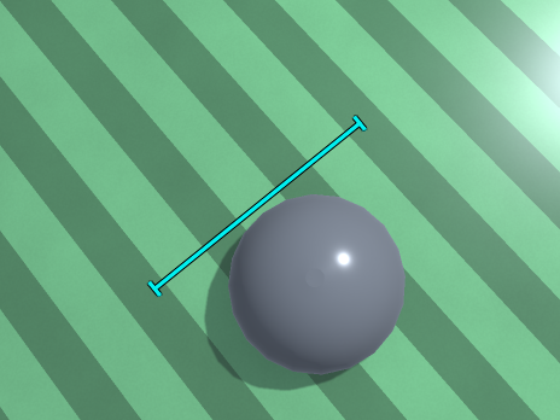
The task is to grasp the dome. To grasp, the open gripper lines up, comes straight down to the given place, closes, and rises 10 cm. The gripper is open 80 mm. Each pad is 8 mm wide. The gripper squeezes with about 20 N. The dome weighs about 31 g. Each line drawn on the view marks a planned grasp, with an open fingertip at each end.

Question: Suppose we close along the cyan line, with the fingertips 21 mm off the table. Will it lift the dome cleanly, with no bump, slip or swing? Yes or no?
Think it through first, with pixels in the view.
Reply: Open fingertips: (154, 288) and (359, 123)
Way in: clear.
Between the pads: nothing. They close 5 mm to the side of it.
Answer: No
